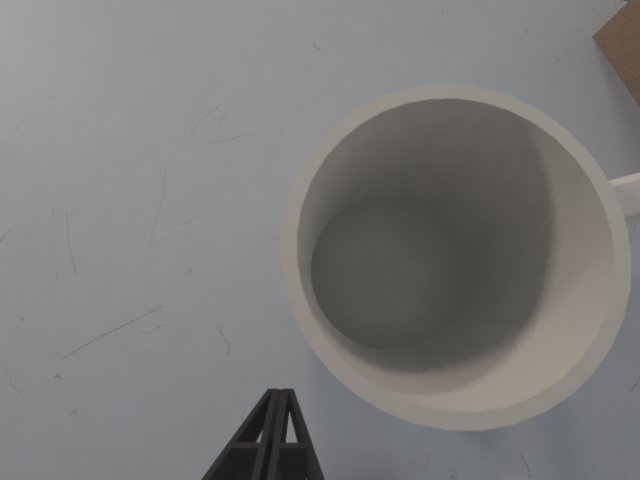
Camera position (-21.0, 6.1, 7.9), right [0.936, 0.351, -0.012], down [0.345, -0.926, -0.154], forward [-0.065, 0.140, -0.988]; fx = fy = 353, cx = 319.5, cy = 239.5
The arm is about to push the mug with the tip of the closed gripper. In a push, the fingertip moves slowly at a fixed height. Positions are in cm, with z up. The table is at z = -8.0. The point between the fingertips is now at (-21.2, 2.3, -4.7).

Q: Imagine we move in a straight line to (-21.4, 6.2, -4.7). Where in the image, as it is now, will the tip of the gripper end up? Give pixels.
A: (316, 288)

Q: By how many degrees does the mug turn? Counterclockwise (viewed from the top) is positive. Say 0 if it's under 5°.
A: -11

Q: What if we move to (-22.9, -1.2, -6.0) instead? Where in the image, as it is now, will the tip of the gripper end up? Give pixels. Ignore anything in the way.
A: (204, 467)
